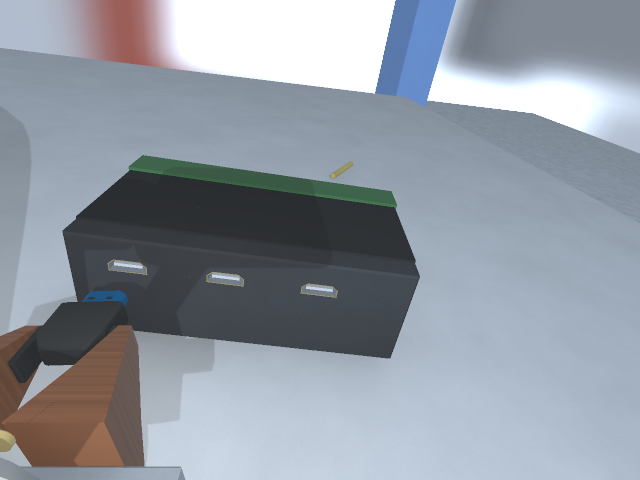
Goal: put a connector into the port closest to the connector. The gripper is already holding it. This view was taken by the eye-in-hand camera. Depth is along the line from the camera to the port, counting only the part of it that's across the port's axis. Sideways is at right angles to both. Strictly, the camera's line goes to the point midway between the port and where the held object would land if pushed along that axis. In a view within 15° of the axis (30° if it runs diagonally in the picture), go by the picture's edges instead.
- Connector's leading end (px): (107, 295)
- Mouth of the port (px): (127, 266)
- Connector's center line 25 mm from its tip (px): (71, 346)
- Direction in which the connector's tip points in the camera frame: [-0.05, -0.49, 0.87]
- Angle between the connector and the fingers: 2.9°
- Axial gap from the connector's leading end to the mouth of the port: 17.0 mm
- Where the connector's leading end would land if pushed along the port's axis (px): (127, 268)
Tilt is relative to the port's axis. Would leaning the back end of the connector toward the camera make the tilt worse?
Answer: Yes
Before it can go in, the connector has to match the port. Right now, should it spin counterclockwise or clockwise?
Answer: clockwise
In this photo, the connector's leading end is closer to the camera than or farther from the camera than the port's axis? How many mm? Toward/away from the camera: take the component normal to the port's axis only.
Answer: Farther, 0.7 mm
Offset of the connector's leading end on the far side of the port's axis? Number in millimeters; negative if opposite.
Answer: 0.7
